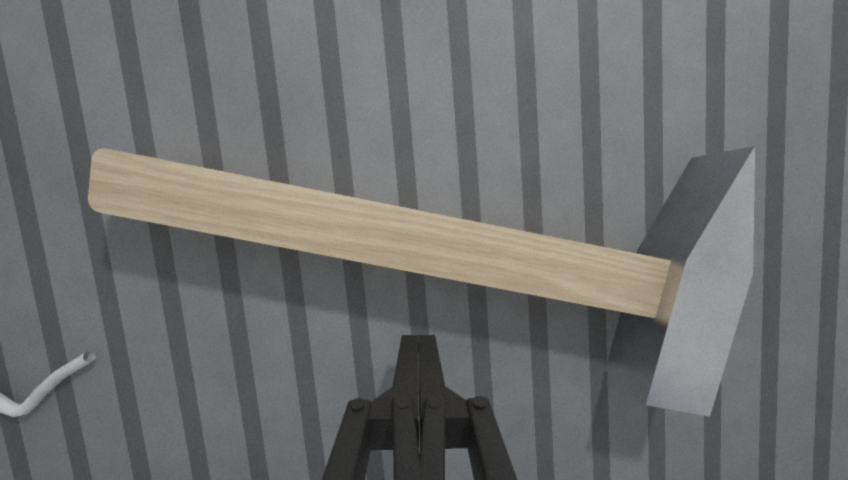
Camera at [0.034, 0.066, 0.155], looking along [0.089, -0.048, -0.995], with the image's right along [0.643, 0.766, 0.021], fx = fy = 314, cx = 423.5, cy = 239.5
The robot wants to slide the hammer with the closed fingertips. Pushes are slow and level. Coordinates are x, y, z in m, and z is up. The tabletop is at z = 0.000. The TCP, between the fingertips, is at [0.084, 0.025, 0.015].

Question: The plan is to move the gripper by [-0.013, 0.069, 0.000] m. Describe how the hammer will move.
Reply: It slides, and turns clockwise by about 25° (seen from above).

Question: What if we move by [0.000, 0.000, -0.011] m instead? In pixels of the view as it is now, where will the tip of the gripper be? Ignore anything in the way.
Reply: [418, 338]
